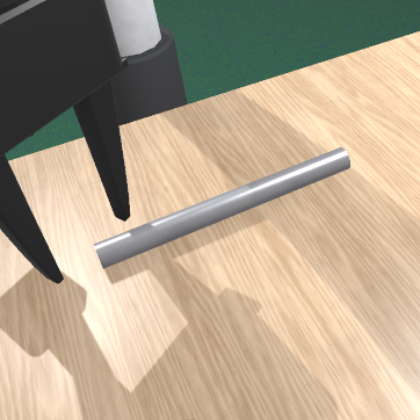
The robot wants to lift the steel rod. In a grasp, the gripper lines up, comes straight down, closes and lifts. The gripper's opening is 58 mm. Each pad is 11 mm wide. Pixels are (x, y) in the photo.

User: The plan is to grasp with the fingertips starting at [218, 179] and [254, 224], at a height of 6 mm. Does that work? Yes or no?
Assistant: Yes
